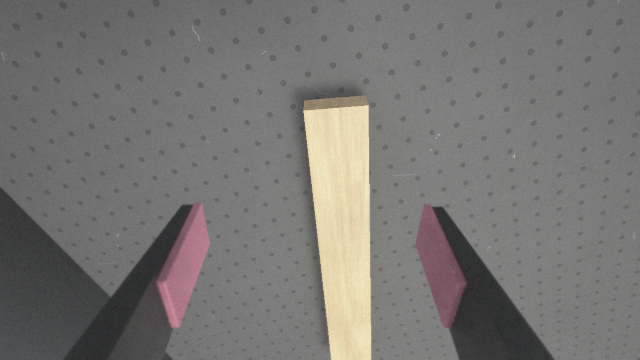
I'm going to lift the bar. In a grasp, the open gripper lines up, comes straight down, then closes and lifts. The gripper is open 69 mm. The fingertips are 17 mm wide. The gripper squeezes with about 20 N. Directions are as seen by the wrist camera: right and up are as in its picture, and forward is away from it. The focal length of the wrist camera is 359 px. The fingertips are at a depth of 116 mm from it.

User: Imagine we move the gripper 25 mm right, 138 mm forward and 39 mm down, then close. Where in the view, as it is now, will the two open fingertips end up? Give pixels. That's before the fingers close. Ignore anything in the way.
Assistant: [303, 254] and [400, 254]

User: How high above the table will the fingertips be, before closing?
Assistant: 11 mm

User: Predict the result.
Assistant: It's held firmly, and lifts cleanly.
